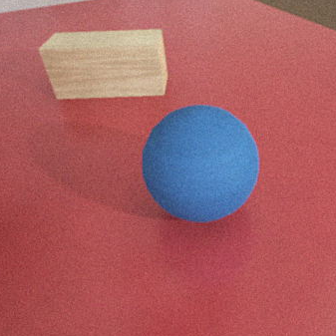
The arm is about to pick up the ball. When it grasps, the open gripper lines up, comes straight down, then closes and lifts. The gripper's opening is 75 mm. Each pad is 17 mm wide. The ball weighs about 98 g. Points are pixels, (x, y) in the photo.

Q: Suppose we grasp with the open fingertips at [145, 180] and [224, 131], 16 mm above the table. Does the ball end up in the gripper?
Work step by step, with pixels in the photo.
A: Way in: a finger hits the ball at [144, 144].
Answer: No.
